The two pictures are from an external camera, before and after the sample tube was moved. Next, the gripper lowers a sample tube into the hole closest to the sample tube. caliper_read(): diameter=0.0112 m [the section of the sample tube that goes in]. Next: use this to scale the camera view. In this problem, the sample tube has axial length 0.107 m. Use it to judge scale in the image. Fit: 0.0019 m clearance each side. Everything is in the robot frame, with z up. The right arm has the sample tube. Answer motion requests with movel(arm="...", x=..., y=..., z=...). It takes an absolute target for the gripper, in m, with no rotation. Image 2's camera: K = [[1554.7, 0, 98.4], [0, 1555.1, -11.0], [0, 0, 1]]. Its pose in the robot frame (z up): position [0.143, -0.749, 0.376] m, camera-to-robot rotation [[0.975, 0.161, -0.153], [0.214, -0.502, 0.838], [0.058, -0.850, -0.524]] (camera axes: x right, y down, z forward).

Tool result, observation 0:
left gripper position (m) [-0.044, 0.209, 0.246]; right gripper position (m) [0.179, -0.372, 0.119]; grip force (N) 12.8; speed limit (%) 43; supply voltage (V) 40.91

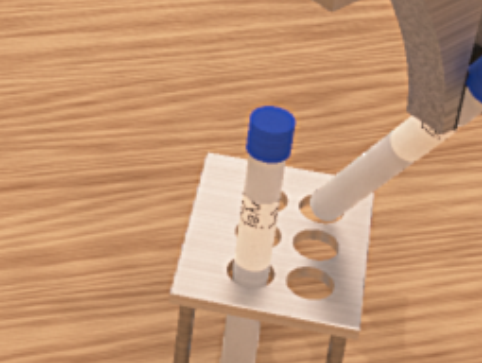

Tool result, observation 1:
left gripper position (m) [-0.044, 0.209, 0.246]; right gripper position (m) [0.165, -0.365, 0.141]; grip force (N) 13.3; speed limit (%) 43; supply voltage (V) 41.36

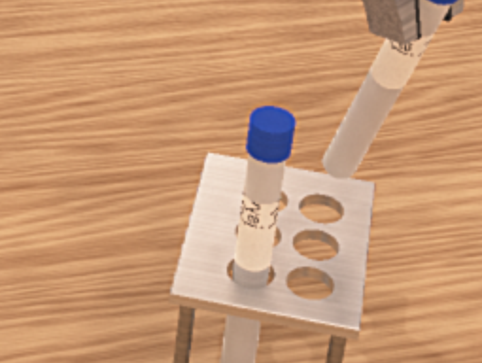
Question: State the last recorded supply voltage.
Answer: 41.36 V
